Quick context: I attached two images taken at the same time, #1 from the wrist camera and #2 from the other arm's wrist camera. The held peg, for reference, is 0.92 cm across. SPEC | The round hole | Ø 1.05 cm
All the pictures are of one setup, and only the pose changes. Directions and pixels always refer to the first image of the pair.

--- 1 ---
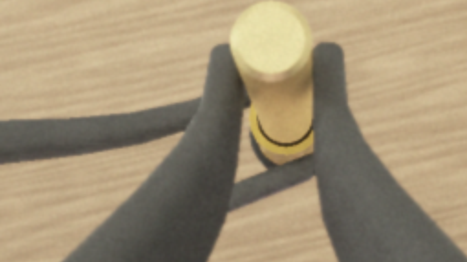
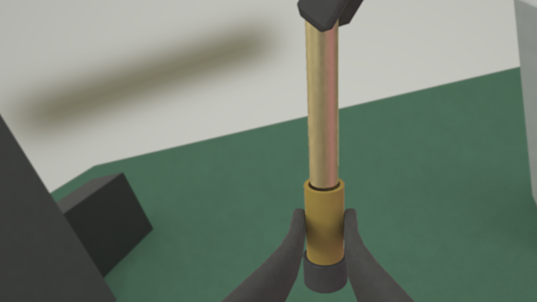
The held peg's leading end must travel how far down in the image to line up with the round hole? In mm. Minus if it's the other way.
0.0
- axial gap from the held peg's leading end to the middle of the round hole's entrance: 0.1 mm

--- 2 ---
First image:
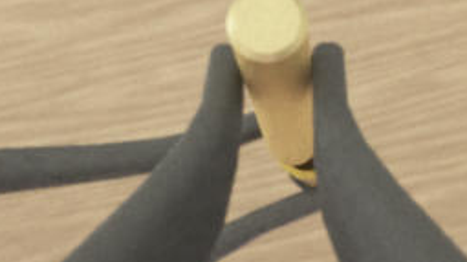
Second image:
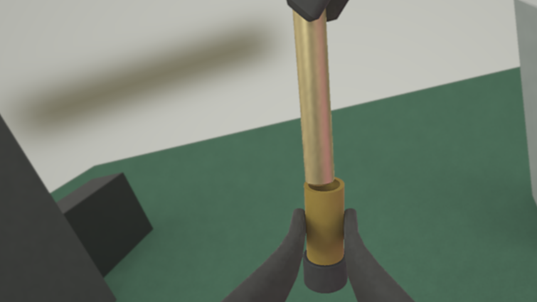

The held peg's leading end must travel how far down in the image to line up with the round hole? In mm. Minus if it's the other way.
0.2
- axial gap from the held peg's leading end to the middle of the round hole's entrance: 2.0 mm

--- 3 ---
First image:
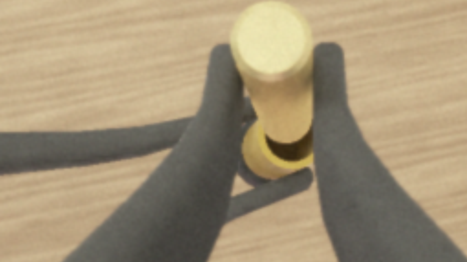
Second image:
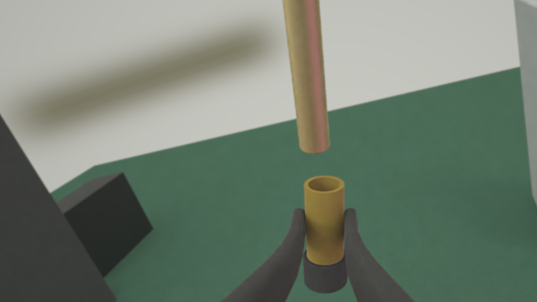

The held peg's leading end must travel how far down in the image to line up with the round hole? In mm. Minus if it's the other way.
1.5
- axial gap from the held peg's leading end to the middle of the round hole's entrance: 13.5 mm

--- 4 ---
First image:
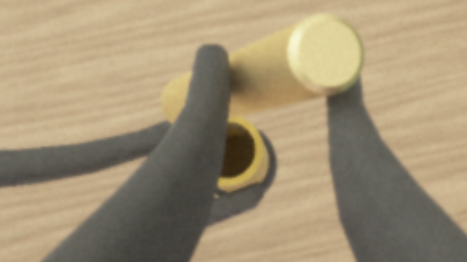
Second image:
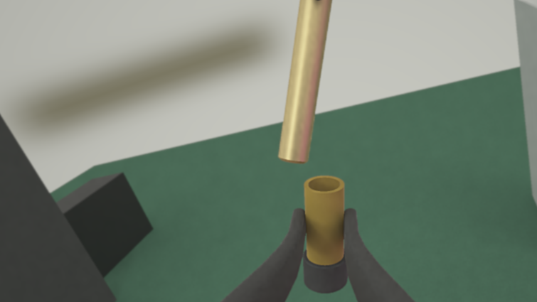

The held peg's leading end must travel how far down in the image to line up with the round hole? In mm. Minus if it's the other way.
7.4
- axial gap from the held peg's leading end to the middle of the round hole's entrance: 9.5 mm
